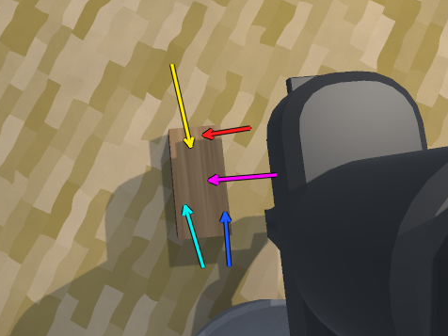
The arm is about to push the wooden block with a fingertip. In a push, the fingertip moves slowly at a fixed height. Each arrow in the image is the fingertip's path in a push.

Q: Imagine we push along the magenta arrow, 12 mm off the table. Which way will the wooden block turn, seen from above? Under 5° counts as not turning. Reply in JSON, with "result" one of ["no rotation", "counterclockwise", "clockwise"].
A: {"result": "no rotation"}
